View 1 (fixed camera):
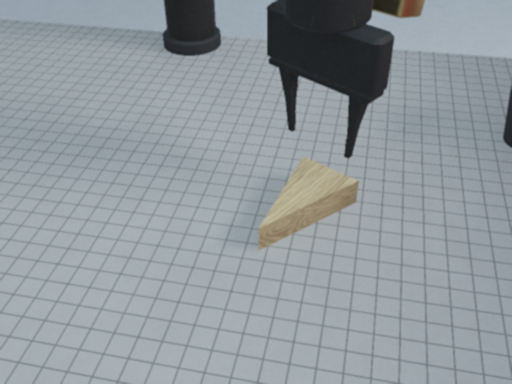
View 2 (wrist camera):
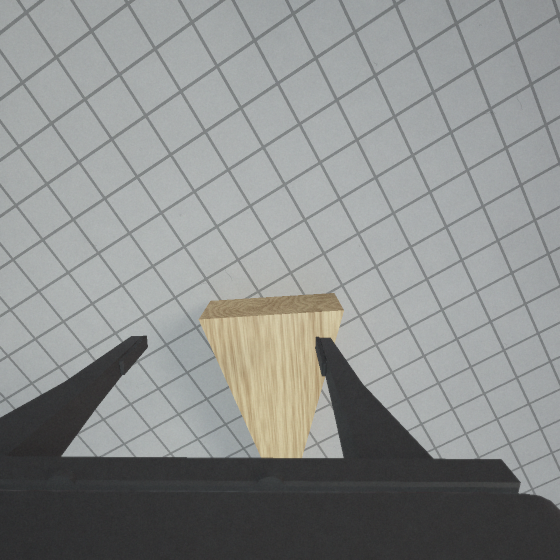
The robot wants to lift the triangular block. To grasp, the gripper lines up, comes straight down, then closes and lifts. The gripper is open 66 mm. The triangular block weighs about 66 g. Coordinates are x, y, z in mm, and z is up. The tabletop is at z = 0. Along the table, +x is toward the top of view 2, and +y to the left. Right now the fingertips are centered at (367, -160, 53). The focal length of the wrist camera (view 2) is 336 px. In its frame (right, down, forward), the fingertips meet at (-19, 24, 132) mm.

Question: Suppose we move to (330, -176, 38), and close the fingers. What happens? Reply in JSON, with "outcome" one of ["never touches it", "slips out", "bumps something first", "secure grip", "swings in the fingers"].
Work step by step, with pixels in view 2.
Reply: Open fingertips: (203, 401) and (345, 401)
Their height above the table: 38 mm
Way in: clear.
Between the pads: nothing. They close 10 mm short of it.
Answer: {"outcome": "never touches it"}

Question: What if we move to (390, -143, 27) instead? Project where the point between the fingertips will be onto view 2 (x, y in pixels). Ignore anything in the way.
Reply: (202, 270)

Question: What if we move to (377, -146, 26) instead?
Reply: (208, 298)

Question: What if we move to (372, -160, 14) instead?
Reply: (241, 300)
